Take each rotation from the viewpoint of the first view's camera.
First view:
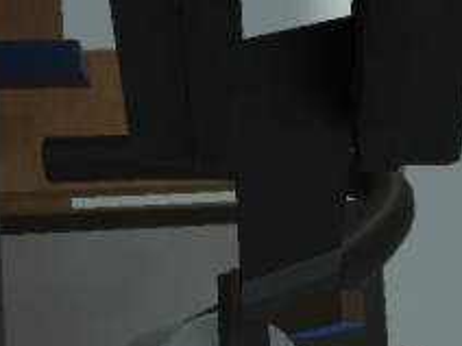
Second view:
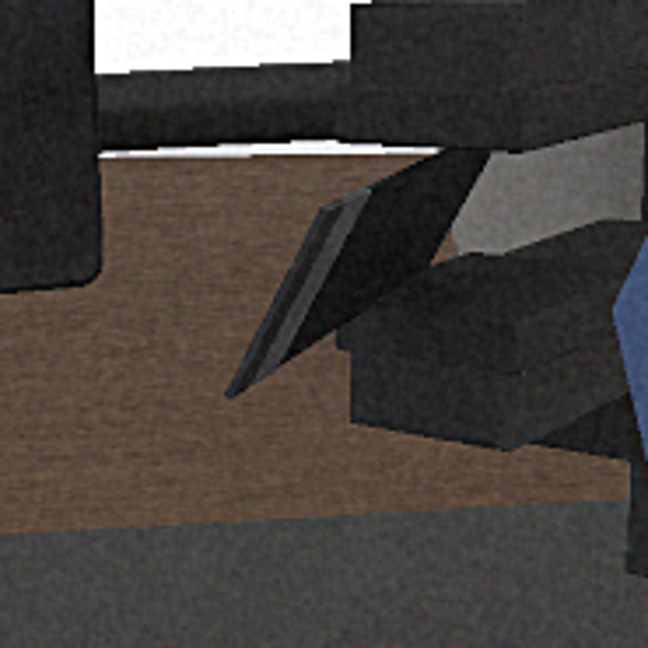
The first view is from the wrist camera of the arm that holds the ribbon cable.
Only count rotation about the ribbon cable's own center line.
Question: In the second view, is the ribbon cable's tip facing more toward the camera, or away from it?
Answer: Toward
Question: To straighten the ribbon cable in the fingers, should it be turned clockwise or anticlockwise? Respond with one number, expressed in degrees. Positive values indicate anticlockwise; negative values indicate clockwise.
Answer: -29
